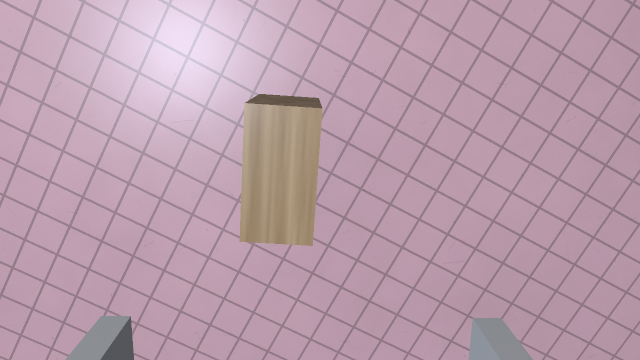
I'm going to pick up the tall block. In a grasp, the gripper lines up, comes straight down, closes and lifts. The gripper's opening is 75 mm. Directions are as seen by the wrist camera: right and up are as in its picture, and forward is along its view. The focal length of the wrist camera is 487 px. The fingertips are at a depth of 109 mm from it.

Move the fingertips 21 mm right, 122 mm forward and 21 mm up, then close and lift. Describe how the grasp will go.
A finger hits the tall block on the way in.
